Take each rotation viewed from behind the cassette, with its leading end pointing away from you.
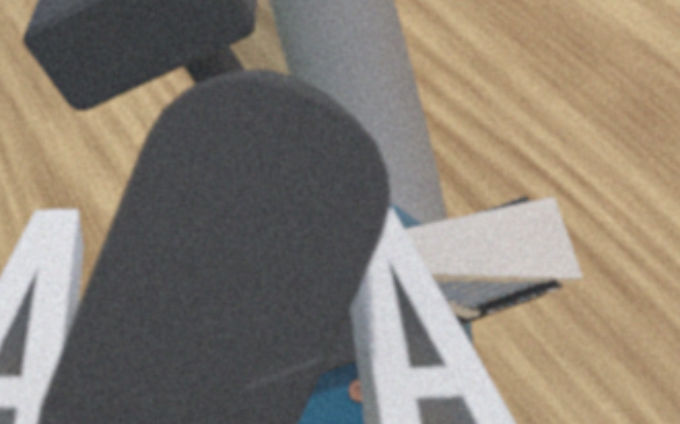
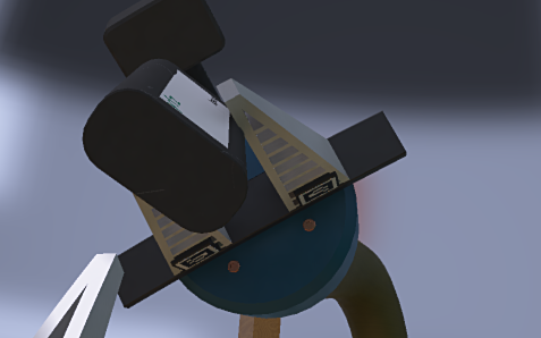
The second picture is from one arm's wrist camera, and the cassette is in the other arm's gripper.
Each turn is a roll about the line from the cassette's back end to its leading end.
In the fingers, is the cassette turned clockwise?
Yes

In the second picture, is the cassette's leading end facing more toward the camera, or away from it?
Toward

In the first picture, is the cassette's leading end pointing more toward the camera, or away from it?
Away
